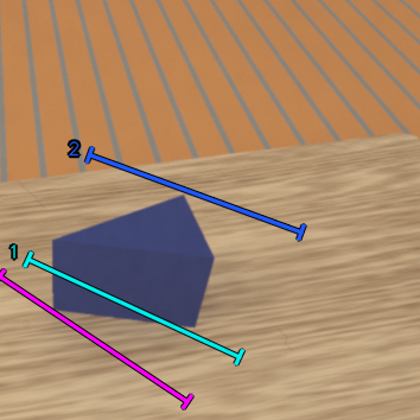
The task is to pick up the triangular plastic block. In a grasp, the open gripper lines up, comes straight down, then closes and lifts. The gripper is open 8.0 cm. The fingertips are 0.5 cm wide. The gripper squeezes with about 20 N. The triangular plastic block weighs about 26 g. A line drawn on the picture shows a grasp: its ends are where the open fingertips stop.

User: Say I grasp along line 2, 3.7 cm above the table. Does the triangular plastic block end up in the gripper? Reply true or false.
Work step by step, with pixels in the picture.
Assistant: Open fingertips: (89, 154) and (301, 232)
Way in: clear.
Between the pads: nothing. They close 0.3 cm short of it.
Answer: false
